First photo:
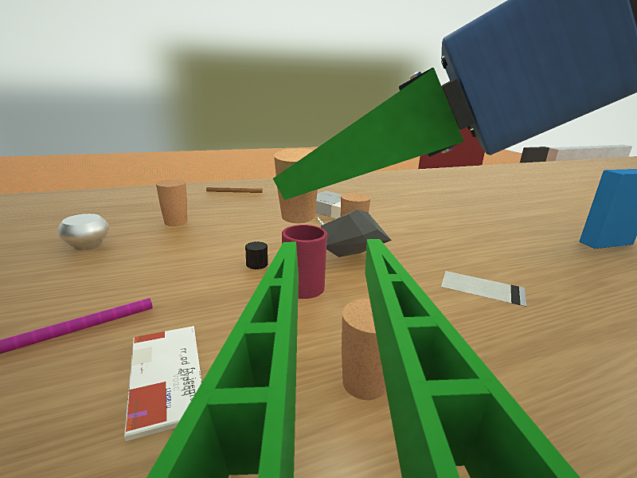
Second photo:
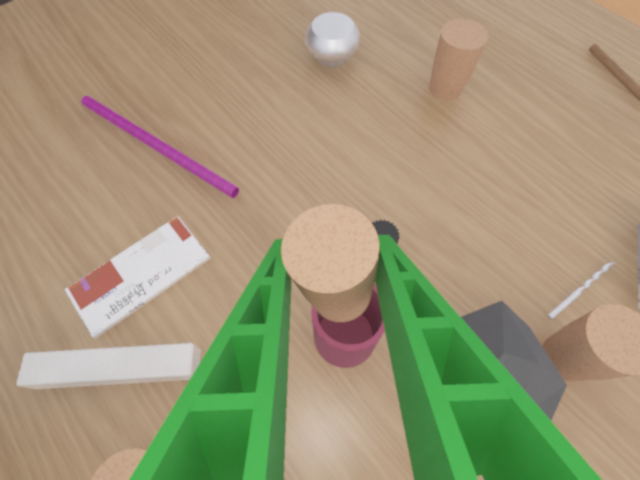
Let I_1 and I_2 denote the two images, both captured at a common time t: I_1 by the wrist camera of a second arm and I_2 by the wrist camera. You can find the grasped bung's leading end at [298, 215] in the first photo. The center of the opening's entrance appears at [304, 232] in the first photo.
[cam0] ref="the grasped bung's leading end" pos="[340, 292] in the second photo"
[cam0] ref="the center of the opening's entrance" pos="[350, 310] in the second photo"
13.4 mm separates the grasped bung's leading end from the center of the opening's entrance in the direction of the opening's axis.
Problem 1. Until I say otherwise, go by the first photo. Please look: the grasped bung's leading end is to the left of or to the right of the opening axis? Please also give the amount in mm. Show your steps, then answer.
Tip at [298, 215], opening at [304, 232]
Gap along the axis ≈ 13.4 mm
Pushed straight in, it lands at [298, 233]
Its miss has a component of 6.4 px to the left
Scale that way ≈ 1.42 px/mm
Offset = 6.4 / 1.42 = 4.5 mm
So: 4.5 mm left
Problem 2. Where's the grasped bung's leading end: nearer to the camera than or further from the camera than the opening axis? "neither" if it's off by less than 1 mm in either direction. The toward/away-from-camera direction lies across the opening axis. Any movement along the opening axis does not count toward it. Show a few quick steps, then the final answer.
The first photo: tip at [298, 215], opening at [304, 232]
The second photo: tip at [340, 292], opening at [350, 310]
Let g be the gap along the axis, d the offset away from the first photo's camera, and s the offset to the right in the first photo
s ≈ -4.5 mm
In the first photo it looks 11.3 mm out along the axis: 0.93 g + 0.38 d = 11.3
In the second photo it looks -4.9 mm across the axis (right is positive): 0.83 d + 0.56 s = -4.9
Solving: g = 13.3 mm, d = -2.9 mm
So: Nearer
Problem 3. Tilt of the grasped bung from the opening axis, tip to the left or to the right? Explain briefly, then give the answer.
Tip at [298, 215]
30 mm back along its center line: [297, 173]
If it were straight, that would be at [299, 172]
The difference has a component of 1.8 px to the left
At about 1.54 px/mm, that's 1.8 / 1.54 = 1.2 mm
Its top leans asin(1.2 / 30) = 2° that way, so its tip points to the right
So: Right
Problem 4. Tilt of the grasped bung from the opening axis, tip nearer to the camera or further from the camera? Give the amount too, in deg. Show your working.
If it were straight, the grasped bung would be seen about 70° from end-on
It's seen about 64° from end-on
Its top leans 70 - 64 = 6° nearer to the camera, so its tip points further from the camera
So: 6° further
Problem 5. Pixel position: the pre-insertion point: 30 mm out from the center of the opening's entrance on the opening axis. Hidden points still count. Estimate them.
[305, 191]
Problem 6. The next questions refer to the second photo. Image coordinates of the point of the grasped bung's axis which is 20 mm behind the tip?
[336, 274]
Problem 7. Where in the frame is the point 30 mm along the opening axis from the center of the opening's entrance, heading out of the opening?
[355, 286]
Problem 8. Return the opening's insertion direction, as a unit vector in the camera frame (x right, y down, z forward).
[0.01, 0.44, 0.90]
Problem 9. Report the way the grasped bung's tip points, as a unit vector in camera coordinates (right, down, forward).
[0.12, 0.44, 0.89]
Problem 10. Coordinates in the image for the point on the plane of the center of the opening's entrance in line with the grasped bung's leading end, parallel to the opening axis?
[339, 303]
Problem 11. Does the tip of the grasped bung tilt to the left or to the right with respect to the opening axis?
Right
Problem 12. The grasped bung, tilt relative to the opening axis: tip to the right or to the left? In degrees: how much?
7° right
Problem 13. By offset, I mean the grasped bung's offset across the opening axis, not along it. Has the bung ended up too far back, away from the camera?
Yes
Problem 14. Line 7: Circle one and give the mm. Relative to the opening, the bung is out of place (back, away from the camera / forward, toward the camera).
Back, away from the camera, 2.4 mm
